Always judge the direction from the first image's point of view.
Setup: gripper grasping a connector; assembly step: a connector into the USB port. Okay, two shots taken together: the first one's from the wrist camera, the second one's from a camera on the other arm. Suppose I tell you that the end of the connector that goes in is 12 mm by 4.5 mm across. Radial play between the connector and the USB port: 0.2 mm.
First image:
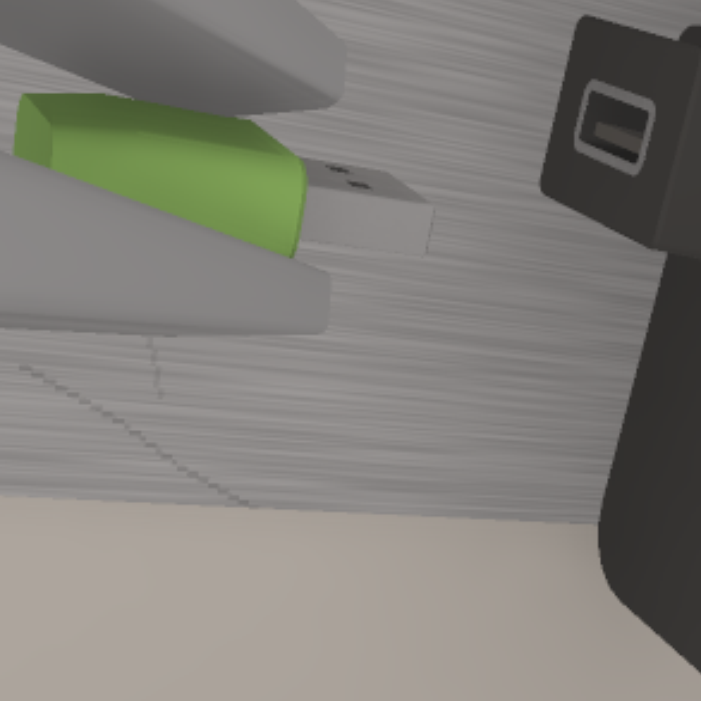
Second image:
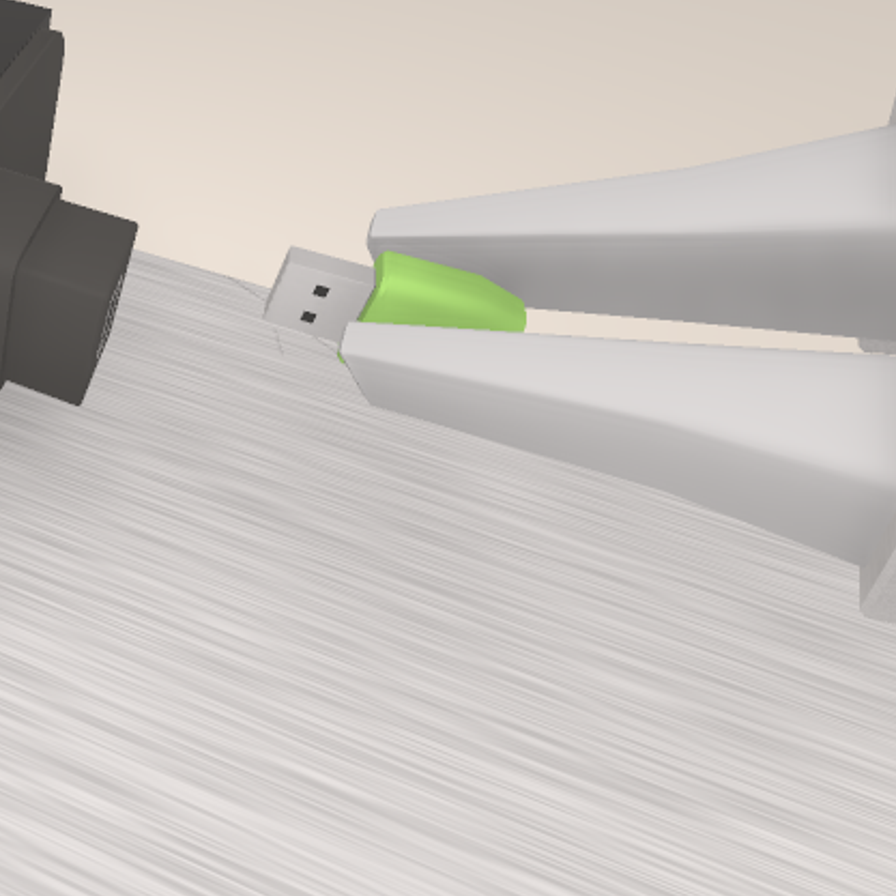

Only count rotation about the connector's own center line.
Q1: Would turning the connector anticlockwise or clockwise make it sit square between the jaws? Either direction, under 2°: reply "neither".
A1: anticlockwise
